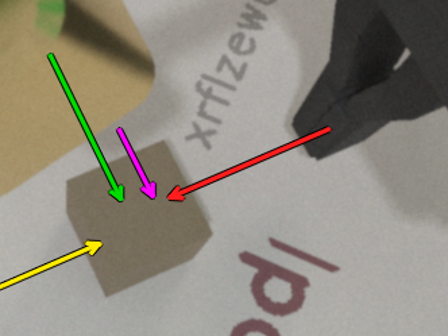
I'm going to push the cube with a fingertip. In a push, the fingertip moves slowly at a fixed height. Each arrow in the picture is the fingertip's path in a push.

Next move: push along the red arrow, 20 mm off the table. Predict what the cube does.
It slides along with almost no turn.
